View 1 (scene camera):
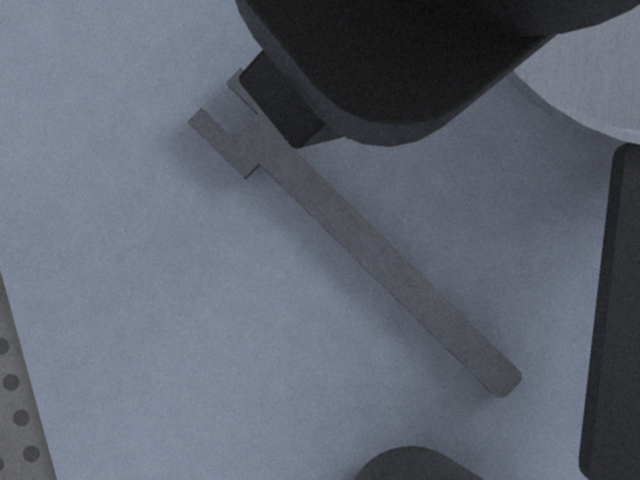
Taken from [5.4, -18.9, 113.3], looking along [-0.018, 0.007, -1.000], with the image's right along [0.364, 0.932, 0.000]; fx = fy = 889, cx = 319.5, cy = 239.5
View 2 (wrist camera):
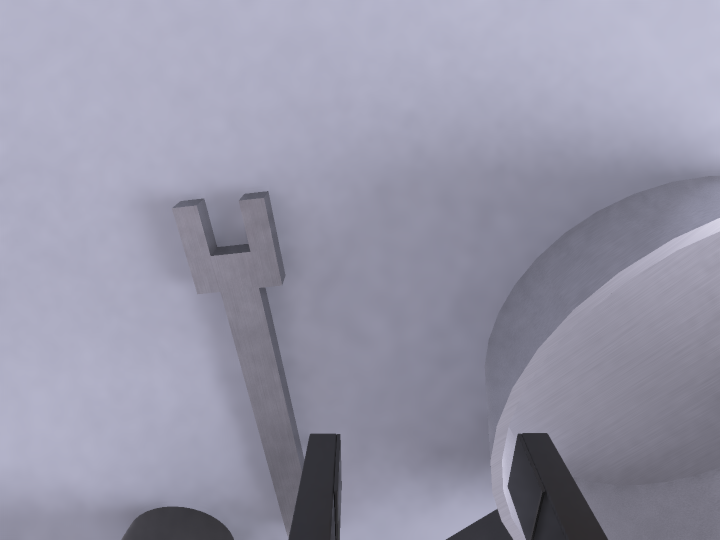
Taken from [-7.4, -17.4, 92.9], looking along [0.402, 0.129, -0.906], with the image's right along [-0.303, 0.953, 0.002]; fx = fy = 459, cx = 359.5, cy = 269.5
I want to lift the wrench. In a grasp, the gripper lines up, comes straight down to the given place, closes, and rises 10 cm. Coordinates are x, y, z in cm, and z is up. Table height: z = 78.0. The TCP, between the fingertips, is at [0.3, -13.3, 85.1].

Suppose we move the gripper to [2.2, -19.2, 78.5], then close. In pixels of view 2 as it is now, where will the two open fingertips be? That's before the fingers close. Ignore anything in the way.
[177, 316] and [287, 316]

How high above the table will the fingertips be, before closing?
0.5 cm

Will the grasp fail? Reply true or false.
false
